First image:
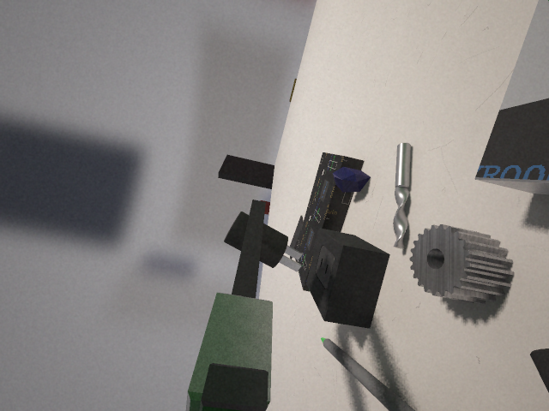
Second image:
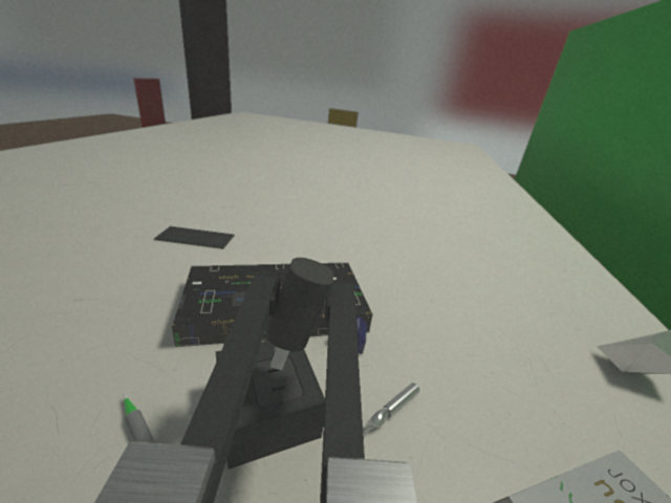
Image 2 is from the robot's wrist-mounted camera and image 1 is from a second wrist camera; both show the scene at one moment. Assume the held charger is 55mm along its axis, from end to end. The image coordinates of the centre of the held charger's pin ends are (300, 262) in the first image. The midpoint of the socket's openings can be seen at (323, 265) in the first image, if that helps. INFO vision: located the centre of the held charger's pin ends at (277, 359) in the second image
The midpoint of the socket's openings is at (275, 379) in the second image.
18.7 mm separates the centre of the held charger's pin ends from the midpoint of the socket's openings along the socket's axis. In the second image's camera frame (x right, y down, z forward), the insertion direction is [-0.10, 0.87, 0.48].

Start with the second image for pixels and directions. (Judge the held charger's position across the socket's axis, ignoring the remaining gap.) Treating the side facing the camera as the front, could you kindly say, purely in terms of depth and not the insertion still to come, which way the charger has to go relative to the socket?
Toward the back

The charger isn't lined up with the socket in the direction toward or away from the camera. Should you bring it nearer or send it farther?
Farther

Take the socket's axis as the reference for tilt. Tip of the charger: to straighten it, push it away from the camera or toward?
Away

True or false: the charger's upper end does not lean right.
false

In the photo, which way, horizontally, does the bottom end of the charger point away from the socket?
Left

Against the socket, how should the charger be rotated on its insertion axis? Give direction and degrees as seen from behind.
Anticlockwise 23°

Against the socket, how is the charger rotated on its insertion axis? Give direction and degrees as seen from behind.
Clockwise 23°
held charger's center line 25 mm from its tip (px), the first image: (269, 246)
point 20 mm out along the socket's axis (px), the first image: (297, 260)
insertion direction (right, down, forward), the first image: [0.97, 0.20, 0.09]
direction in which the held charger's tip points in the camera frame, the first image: [0.87, 0.49, 0.07]
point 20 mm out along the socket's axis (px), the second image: (276, 353)
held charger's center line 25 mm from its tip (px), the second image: (292, 320)
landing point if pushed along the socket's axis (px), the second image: (277, 384)
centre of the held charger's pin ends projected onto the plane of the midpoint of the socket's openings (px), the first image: (325, 267)

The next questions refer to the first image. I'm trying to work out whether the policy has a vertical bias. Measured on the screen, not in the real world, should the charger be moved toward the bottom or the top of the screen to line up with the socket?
Top

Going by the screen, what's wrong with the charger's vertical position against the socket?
It's low
